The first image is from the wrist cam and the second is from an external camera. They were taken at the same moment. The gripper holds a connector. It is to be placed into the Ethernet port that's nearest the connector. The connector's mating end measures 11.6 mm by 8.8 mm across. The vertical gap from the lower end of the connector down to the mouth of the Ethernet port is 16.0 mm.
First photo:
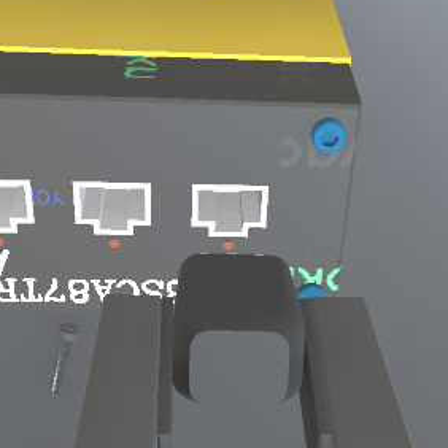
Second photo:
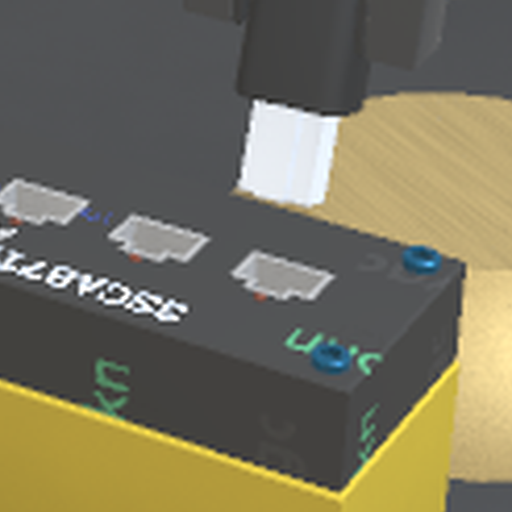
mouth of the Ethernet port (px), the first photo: [229, 206]
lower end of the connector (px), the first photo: [232, 271]
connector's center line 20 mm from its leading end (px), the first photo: [235, 306]
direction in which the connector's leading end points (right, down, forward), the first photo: [-0.05, -0.35, 0.94]
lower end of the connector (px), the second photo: [281, 196]
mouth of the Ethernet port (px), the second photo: [282, 275]
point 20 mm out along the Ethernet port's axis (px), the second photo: [291, 164]
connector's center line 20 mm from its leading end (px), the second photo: [303, 71]
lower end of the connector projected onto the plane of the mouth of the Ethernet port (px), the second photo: [273, 285]
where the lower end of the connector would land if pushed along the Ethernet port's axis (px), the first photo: [229, 222]
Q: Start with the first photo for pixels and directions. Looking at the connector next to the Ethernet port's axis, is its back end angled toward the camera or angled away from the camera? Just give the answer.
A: toward
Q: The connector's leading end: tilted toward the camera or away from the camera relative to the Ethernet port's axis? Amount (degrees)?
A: 19 deg away
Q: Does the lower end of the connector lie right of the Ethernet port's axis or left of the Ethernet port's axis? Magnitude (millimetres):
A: 0 mm
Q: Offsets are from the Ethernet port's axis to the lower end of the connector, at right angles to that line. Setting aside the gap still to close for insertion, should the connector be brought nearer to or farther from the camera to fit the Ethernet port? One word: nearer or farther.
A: nearer
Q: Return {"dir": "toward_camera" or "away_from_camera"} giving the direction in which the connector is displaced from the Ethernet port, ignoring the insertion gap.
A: {"dir": "away_from_camera"}
